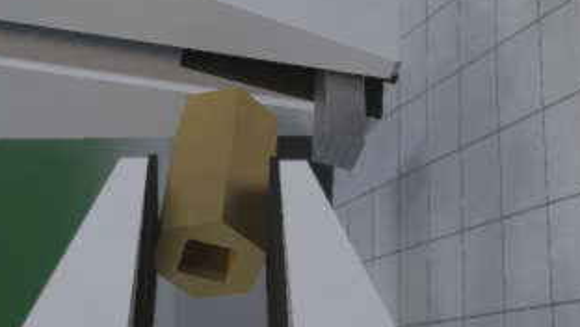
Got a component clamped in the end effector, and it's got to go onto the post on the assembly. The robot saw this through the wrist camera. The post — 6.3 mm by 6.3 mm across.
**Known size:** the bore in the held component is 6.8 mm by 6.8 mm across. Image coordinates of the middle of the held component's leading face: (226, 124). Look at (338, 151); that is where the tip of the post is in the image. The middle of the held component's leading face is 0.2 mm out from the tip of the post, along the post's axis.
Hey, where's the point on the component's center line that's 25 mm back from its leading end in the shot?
(208, 257)
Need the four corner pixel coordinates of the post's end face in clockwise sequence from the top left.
(324, 130), (366, 142), (351, 171), (310, 160)
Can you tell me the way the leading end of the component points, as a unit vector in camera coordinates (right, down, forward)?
[0.10, -0.60, 0.79]
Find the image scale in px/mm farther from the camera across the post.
4.9
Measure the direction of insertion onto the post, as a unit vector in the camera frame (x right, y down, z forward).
[0.10, -0.60, 0.79]
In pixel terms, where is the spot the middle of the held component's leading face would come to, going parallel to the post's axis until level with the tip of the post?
(226, 123)
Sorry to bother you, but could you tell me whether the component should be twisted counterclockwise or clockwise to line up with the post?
Clockwise
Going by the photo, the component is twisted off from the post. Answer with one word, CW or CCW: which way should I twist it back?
CW
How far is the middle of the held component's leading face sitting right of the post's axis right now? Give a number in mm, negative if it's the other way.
-16.5
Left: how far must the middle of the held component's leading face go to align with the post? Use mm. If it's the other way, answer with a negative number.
-16.5
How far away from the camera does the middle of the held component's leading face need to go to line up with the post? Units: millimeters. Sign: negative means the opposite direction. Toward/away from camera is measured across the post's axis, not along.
3.7
